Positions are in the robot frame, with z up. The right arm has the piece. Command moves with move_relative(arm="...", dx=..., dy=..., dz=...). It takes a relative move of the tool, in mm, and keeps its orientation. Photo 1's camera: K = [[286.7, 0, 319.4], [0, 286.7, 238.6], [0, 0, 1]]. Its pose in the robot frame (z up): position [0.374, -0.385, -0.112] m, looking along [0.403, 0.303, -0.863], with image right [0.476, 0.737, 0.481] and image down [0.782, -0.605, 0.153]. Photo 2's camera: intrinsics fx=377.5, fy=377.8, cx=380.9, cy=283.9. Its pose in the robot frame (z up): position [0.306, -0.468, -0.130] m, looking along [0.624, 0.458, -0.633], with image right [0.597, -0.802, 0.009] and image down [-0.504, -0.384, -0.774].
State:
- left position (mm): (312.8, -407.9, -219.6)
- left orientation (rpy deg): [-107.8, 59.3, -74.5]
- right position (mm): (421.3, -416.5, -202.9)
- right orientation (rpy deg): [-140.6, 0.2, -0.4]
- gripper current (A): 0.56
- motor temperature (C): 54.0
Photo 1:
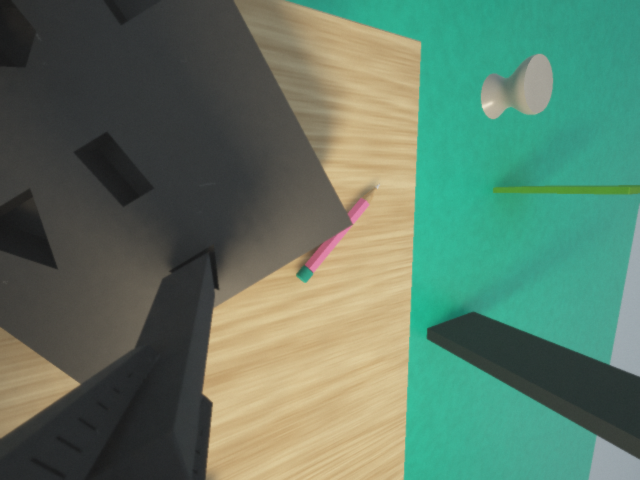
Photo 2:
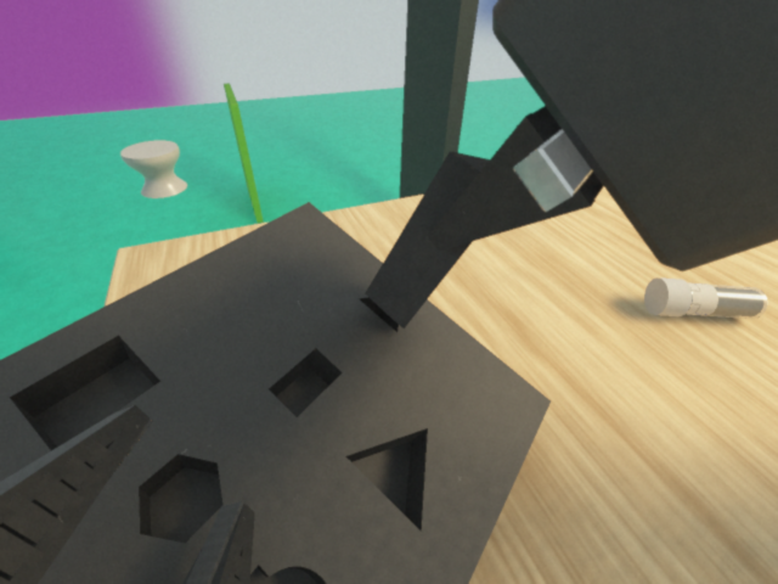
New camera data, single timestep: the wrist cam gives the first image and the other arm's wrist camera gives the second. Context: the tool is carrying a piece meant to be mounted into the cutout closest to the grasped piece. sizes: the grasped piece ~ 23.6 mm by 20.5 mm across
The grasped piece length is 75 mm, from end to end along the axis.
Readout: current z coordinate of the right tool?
-202.9 mm
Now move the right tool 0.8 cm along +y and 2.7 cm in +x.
move_relative(arm="right", dx=27.0, dy=8.0, dz=0.0)
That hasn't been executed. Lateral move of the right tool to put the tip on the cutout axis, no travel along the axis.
move_relative(arm="right", dx=0.0, dy=1.5, dz=0.6)
